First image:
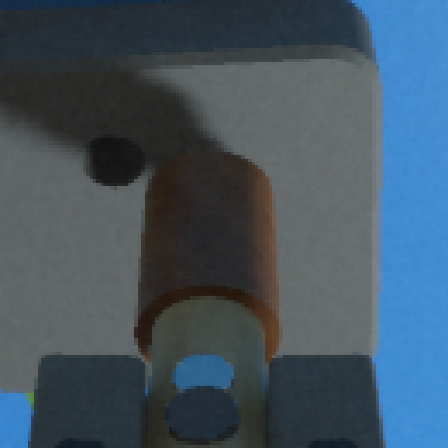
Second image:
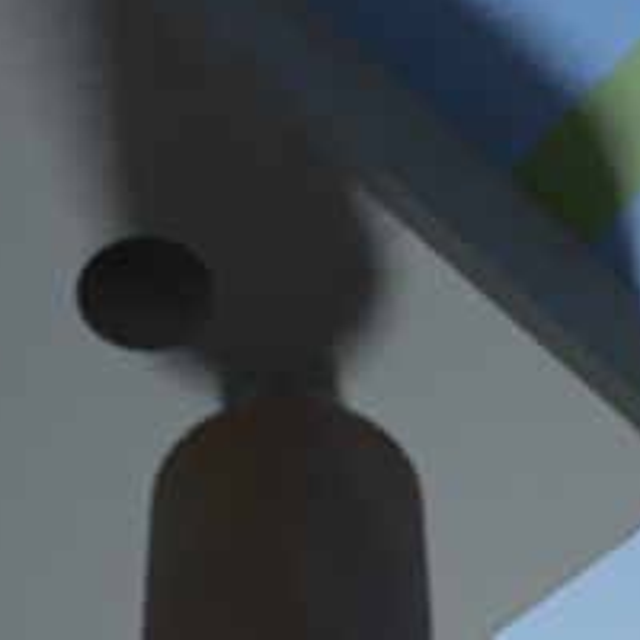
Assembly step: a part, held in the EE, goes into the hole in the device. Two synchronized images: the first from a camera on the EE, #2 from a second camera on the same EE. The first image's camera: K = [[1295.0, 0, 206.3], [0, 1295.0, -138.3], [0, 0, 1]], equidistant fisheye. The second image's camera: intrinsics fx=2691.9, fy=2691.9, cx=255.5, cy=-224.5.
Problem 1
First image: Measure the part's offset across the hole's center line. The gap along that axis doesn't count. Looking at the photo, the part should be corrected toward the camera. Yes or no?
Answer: No
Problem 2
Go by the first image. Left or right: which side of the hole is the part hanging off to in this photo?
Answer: right
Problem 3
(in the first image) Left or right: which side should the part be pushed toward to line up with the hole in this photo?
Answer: left
